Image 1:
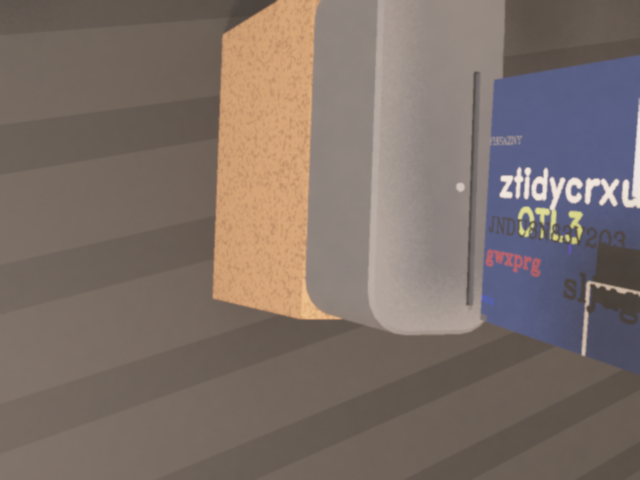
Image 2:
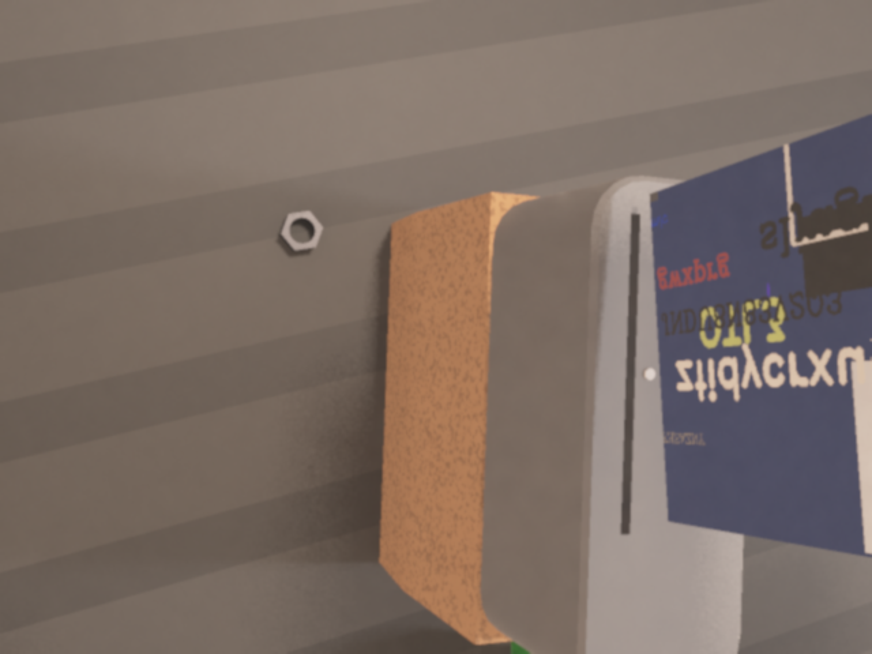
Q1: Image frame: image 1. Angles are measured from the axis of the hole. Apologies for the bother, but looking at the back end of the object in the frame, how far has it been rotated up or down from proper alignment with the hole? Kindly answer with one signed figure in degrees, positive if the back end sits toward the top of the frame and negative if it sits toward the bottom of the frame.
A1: -5.4°
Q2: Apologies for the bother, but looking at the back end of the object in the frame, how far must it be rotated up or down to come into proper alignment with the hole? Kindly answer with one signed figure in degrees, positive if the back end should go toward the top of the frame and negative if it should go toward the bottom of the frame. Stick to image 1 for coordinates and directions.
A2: +5.4°
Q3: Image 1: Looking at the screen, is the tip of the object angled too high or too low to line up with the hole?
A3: Too high
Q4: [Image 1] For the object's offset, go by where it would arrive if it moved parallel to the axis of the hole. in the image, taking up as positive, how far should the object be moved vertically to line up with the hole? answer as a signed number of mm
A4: +3 mm
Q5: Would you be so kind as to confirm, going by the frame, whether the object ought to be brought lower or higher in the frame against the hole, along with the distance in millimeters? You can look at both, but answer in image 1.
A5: Higher, 3 mm
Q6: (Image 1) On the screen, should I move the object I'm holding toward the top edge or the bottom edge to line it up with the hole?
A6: top
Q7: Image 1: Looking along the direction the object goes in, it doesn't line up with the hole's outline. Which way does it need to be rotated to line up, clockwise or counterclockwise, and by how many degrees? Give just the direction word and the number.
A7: clockwise 2.2
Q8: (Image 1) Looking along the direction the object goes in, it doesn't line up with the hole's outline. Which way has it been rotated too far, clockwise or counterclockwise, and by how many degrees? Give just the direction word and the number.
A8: counterclockwise 2.2
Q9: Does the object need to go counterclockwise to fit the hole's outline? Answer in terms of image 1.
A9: No
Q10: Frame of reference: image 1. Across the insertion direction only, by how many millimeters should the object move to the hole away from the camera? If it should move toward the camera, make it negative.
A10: +1 mm
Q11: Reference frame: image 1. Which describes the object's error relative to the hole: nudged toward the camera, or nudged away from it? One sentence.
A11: It's nudged toward the camera.
